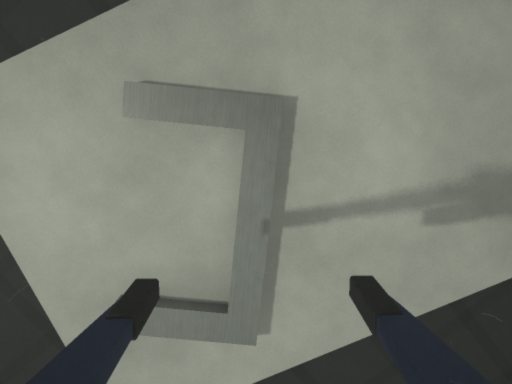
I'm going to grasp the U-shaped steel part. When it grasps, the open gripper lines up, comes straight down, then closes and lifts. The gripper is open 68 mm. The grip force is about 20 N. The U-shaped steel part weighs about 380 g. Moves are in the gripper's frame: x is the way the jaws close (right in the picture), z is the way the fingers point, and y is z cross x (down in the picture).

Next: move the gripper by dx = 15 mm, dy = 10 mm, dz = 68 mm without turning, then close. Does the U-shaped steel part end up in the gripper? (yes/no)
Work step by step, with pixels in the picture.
Open fingertips: (218, 253) and (343, 251)
Their height above the table: 5 mm
Way in: clear.
The fingers overlap it by 6 mm from their tips.
Width at the pads: 17 mm
Once gripped, the pads press on it head-on.
Weight: about 380 g
Center of mass: (217, 221), 25 mm horizontally from the middle of where it's gripped
The pads can hold that.
Answer: yes
